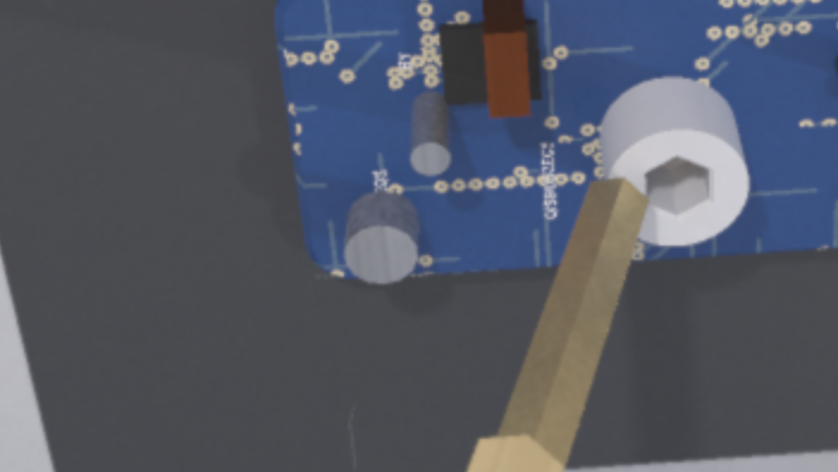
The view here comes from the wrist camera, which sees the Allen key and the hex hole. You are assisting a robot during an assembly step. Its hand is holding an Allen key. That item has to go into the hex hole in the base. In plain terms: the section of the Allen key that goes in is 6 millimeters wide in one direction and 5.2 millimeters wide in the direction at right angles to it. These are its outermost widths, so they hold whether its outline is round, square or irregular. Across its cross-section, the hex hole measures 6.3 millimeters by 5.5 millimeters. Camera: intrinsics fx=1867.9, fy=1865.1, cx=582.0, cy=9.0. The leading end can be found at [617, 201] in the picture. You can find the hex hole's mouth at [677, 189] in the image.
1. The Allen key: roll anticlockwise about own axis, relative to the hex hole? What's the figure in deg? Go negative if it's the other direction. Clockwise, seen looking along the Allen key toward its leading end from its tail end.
-15
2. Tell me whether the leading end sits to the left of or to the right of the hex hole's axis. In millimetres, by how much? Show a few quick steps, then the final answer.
Leading end at [617, 201], hex hole at [677, 189]
Gap along the axis ≈ 0.8 mm
Pushed straight in, it lands at [616, 196]
Its miss has a component of 61.5 px to the left
Scale that way ≈ 11.66 px/mm
Offset = 61.5 / 11.66 = 5.3 mm
Final answer: 5.3 mm left
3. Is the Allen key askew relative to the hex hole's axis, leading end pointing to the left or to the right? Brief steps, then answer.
Leading end at [617, 201]
30 mm back along its center line: [533, 445]
If it were straight, that would be at [648, 449]
The difference has a component of 113.4 px to the left
At about 13.92 px/mm, that's 113.4 / 13.92 = 8.1 mm
Its tail end leans asin(8.1 / 30) = 16° that way, so its leading end points to the right
Final answer: Right
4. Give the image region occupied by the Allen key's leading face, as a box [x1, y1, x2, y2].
[585, 174, 649, 227]
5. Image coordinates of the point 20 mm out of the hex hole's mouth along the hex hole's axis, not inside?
[704, 342]
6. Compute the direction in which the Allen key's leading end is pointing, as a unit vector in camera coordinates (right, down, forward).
[0.22, -0.50, 0.84]
